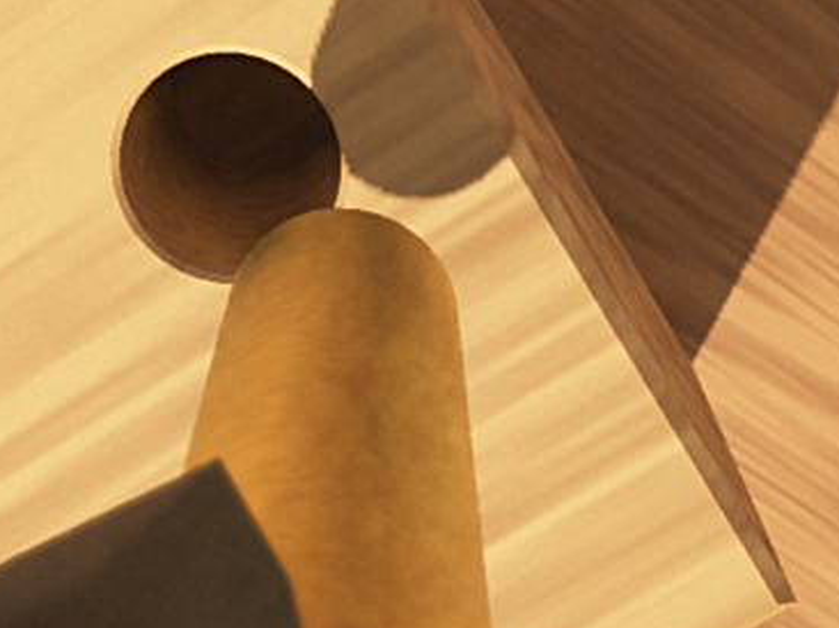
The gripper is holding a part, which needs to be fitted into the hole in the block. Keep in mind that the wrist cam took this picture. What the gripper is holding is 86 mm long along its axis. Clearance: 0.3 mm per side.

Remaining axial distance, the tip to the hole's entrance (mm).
Hard to tell from nearly end-on: about 2 to 17 mm. A look from the side would help.
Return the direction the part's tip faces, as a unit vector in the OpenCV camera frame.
[-0.01, -0.43, 0.90]
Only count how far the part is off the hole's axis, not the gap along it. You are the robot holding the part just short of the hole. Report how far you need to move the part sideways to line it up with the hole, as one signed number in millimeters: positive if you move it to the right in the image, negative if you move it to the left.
-7.8 mm
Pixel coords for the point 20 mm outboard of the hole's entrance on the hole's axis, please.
(205, 241)
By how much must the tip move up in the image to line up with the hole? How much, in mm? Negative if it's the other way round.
+6.7
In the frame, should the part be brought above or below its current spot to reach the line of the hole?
Above
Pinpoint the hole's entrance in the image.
(230, 167)
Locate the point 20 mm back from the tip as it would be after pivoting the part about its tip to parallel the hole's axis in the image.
(335, 425)
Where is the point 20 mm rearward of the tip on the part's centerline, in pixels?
(334, 425)
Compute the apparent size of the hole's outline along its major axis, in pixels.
228 px
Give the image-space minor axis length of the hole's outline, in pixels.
218 px
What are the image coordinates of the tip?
(343, 320)
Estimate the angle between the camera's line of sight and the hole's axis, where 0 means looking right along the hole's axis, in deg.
13 degrees
